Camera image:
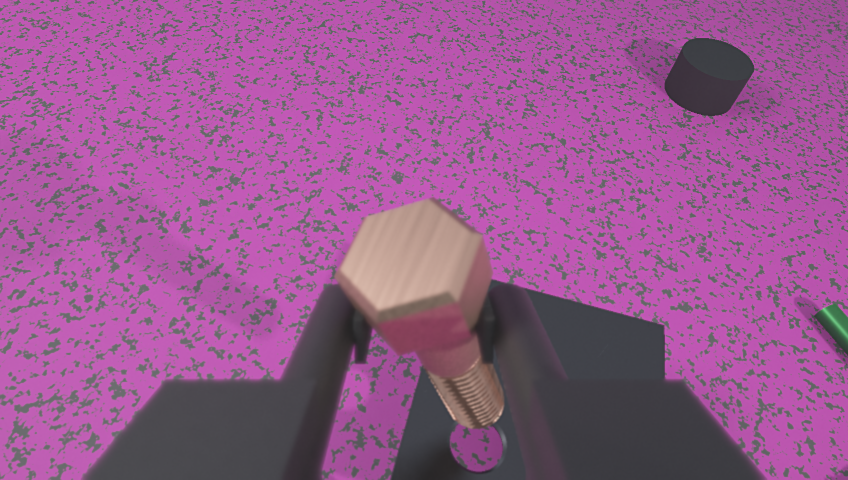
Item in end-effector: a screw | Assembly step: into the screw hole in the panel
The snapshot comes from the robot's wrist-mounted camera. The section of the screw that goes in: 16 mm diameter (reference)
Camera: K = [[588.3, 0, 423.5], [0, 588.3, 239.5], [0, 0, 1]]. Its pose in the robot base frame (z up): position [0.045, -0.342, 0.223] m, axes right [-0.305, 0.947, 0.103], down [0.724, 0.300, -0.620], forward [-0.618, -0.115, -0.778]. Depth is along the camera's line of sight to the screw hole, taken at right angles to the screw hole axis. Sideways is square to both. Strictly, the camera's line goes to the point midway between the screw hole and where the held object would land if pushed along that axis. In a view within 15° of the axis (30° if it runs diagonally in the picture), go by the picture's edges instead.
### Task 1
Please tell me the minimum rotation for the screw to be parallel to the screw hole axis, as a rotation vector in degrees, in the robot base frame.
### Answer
[-19, -8, 0]

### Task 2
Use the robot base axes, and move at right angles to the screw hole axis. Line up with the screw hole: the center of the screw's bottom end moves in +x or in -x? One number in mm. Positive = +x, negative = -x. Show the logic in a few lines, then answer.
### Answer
Move right ≈ 4.9 mm, along [0.15, 0.99, 0.00]
Move away from the camera ≈ -0.3 mm, along [-0.99, 0.15, 0.00]
x: 4.9 × 0.15 + -0.3 × -0.99 = 1.0 mm
Answer: 1.0

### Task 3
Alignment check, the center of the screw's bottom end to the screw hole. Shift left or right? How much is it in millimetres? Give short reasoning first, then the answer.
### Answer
Tip at (477, 402), screw hole at (477, 442)
Gap along the axis ≈ 25.0 mm
Pushed straight in, it lands at (463, 434)
Its miss has a component of 15.9 px left
Scale that way ≈ 3.27 px/mm
Offset = 15.9 / 3.27 = 4.9 mm
Answer: right, 4.9 mm

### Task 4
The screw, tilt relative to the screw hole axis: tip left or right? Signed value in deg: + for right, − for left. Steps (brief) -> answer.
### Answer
Tip at (477, 402)
50 mm back along its center line: (436, 316)
If it were straight, that would be at (517, 308)
The difference has a component of 69.2 px left
At about 4.67 px/mm, that's 69.2 / 4.67 = 14.8 mm
Its upper end leans asin(14.8 / 50) = 17° that way, so its tip points right
Answer: 17

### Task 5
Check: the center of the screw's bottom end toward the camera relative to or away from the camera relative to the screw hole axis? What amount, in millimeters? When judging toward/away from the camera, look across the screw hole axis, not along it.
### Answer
away, 0.3 mm

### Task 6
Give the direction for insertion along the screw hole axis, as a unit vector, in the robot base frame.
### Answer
[0.00, 0.00, -1.00]

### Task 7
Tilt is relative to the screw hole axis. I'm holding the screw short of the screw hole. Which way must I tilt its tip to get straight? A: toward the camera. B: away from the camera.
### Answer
A

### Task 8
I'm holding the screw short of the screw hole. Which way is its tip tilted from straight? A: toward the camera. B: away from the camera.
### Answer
B

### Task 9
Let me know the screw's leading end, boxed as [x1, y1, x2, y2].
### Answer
[451, 378, 502, 427]

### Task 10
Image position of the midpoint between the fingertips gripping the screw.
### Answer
(423, 301)

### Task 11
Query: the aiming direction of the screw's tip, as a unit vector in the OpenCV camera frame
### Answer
[0.25, 0.58, 0.77]
